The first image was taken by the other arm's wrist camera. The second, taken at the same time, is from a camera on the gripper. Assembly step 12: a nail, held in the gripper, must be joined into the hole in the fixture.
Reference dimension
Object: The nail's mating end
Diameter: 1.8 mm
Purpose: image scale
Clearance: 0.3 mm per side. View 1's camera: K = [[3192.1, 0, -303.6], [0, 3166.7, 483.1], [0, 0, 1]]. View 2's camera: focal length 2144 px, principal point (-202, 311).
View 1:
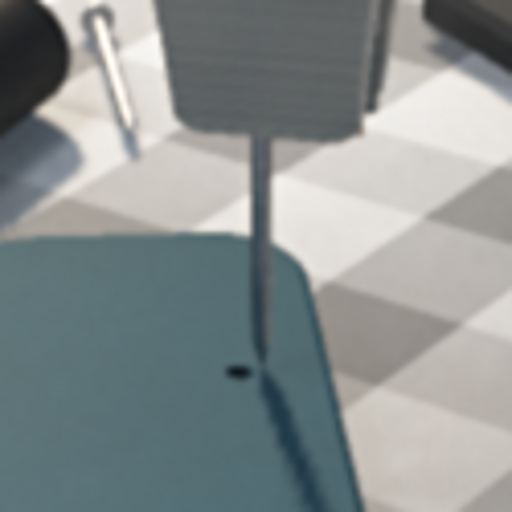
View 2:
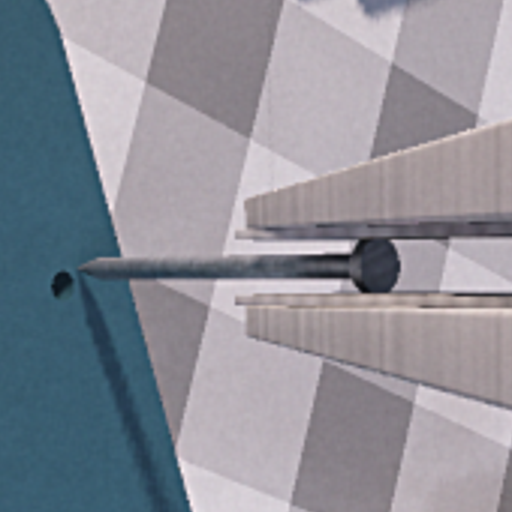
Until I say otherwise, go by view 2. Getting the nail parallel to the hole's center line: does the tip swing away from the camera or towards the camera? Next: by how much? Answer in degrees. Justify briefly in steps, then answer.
If it were straight, the nail would be seen about 43° from end-on
It's seen about 41° from end-on
Its back end leans 43 - 41 = 2° towards the camera, so its tip points away from the camera
Answer: towards, 2°

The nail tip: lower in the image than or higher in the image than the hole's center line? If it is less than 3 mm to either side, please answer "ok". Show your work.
Tip at (78, 268), hole at (63, 286)
Gap along the axis ≈ 0.2 mm
Pushed straight in, it lands at (77, 268)
Its miss has a component of 17.7 px up in the image
Scale that way ≈ 12.19 px/mm
Offset = 17.7 / 12.19 = 1.5 mm
Answer: ok

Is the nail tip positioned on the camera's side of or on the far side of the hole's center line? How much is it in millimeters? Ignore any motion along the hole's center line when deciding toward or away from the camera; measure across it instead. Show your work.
View 2: tip at (78, 268), hole at (63, 286)
View 1: tip at (262, 365), hole at (239, 372)
Let g be the gap along the axis, d the offset away from view 2's camera, and s the offset downward in view 2
s ≈ -1.5 mm
In view 2 it looks 1.2 mm out along the axis: 0.68 g + 0.73 d = 1.2
In view 1 it looks 0.6 mm out along the axis: 0.87 g - 0.12 d - 0.48 s = 0.6
Solving: g = 0.1 mm, d = 1.6 mm
Answer: far side, 1.6 mm

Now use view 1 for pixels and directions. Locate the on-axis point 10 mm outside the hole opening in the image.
(243, 268)

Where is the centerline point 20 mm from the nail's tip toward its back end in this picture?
(261, 152)

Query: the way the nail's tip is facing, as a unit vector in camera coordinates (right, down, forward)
[0.09, 0.86, 0.50]

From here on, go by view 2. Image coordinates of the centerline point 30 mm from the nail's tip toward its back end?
(362, 266)

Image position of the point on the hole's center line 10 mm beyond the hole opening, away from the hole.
(151, 286)

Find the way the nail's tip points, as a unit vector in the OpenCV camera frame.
[-0.55, -0.01, 0.83]

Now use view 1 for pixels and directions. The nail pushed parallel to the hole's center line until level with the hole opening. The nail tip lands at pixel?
(261, 366)

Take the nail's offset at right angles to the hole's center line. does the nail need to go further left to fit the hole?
yes

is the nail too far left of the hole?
no

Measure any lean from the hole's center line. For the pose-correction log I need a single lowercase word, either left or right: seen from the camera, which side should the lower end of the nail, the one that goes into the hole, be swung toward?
left

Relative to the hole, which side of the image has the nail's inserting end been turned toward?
Right
